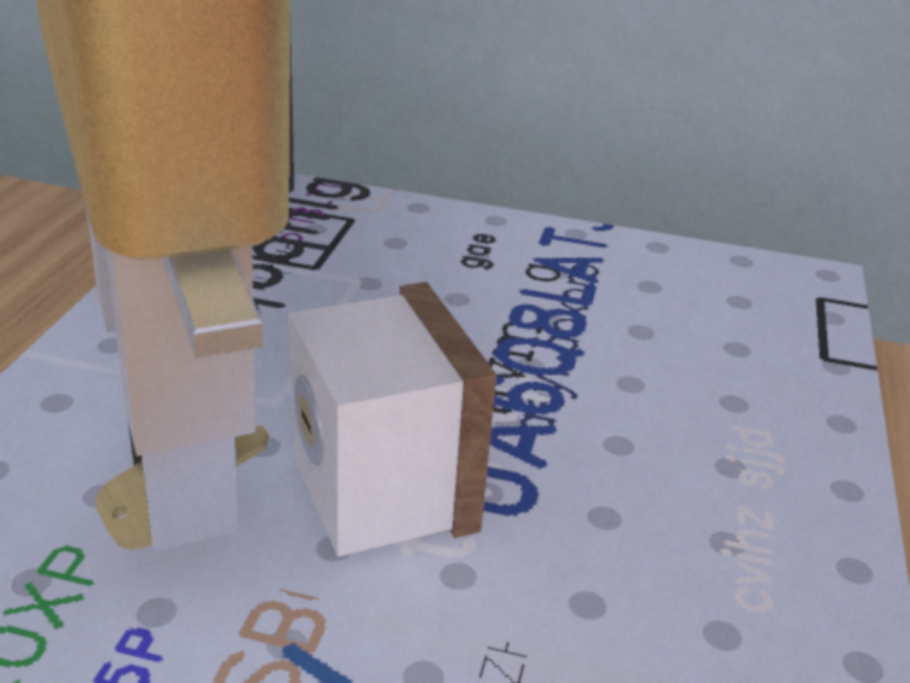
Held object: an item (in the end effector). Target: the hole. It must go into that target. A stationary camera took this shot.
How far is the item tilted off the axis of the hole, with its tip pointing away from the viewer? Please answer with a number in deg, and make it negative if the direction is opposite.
-3
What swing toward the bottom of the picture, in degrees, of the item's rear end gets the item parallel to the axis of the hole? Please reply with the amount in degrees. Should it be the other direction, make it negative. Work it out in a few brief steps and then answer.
Tip at [266, 431]
30 mm back along its center line: [166, 490]
If it were straight, that would be at [152, 453]
The difference has a component of 38.8 px toward the bottom of the picture
At about 3.85 px/mm, that's 38.8 / 3.85 = 10.1 mm
Its rear end leans asin(10.1 / 30) = 20° that way, so its tip points toward the top of the picture
=> -20
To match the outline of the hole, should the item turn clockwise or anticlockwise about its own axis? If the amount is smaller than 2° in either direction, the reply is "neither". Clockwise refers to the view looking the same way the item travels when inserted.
anticlockwise
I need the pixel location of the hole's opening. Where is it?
[306, 420]
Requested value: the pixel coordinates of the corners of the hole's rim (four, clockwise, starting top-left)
[301, 405], [311, 426], [311, 435], [301, 415]
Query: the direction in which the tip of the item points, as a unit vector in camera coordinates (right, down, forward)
[0.82, -0.49, 0.29]
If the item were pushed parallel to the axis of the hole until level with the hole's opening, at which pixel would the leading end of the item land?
[306, 423]
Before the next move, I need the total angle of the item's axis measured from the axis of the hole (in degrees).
20°
